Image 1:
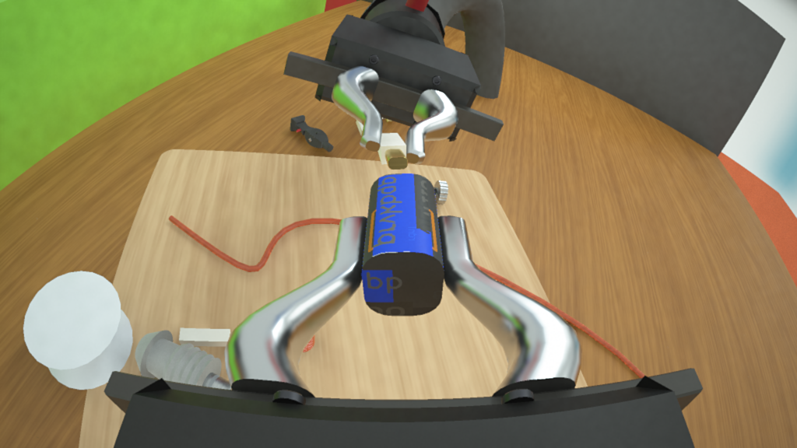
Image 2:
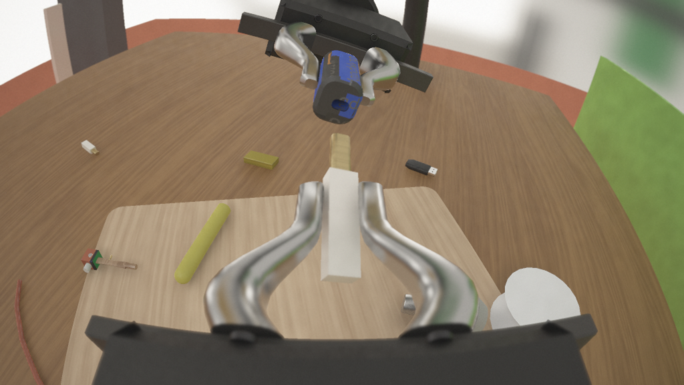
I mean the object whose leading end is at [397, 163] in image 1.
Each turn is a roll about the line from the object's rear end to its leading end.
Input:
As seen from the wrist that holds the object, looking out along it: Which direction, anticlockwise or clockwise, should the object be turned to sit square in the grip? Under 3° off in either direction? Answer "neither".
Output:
Anticlockwise
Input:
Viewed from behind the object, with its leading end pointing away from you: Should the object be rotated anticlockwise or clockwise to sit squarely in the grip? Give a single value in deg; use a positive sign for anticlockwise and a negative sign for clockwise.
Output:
+20
